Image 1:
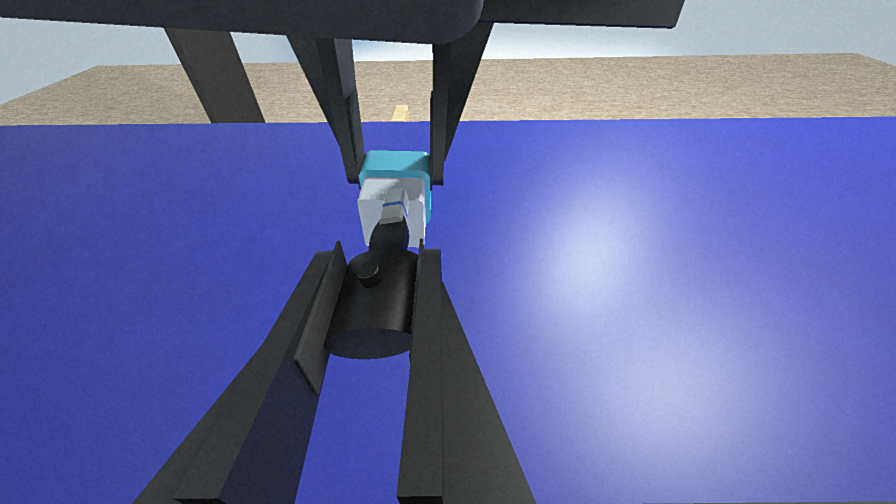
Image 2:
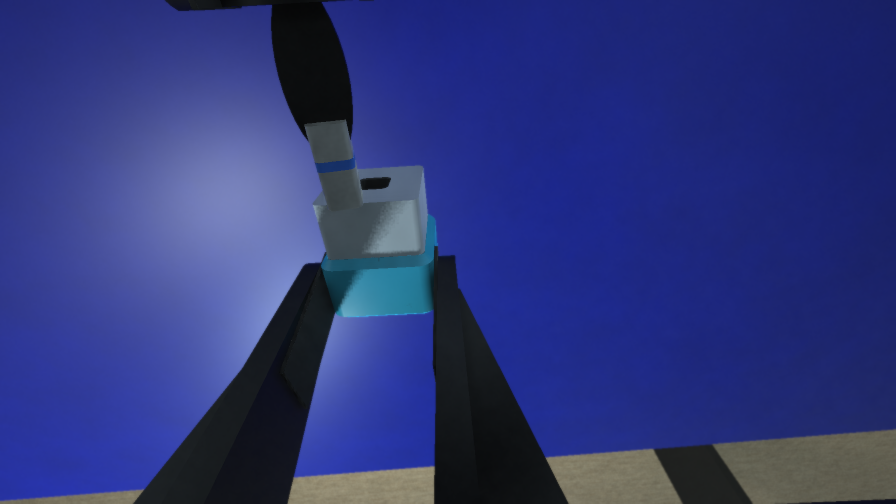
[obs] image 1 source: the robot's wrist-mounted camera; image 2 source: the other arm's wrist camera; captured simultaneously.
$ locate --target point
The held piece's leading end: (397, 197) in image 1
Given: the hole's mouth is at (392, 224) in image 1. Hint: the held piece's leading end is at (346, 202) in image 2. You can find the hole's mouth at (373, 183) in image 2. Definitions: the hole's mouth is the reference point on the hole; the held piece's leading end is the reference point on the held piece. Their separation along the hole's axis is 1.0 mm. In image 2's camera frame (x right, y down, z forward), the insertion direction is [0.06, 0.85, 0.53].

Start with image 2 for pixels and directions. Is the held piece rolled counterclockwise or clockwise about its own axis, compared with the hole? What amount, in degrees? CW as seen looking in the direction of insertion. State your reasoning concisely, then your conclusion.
Across its tip, its midline runs from (328, 204) to (363, 199)
Matched to the hole, that would run from (329, 203) to (363, 201)
So it's rolled about 12° counterclockwise
Final answer: counterclockwise, 12 degrees

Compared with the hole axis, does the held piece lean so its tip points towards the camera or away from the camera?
away

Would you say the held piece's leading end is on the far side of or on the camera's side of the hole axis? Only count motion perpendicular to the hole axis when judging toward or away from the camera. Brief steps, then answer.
Image 2: tip at (346, 202), hole at (373, 183)
Image 1: tip at (397, 197), hole at (392, 224)
Let g be the gap along the axis, d the offset away from image 2's camera, and s the offset to the right in image 2
s ≈ -5.0 mm
In image 2 it looks -2.3 mm out along the axis: 0.94 g + 0.34 d + 0.01 s = -2.3
In image 1 it looks 0.2 mm across the axis (right is positive): 0.45 d - 0.89 s = 0.2
Solving: g = 1.0 mm, d = -9.4 mm
Final answer: camera's side

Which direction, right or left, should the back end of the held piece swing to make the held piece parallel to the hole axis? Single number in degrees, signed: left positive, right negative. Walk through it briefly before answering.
Tip at (346, 202)
20 mm back along its center line: (310, 55)
If it were straight, that would be at (312, 54)
The difference has a component of 1.6 px left
At about 8.45 px/mm, that's 1.6 / 8.45 = 0.2 mm
Its back end leans asin(0.2 / 20) = 1° that way, so its tip points right
Final answer: -1
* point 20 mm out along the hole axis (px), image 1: (384, 279)
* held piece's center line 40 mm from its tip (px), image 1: (373, 323)
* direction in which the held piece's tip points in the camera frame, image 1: [0.00, -0.66, 0.75]
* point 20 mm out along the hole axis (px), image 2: (350, 58)
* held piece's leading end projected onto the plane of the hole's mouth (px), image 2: (347, 208)
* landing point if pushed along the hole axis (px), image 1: (398, 194)

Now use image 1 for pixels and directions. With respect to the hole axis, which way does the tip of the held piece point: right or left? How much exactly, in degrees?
right, 1 degree

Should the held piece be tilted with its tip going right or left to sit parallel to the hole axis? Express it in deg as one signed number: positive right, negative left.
-1
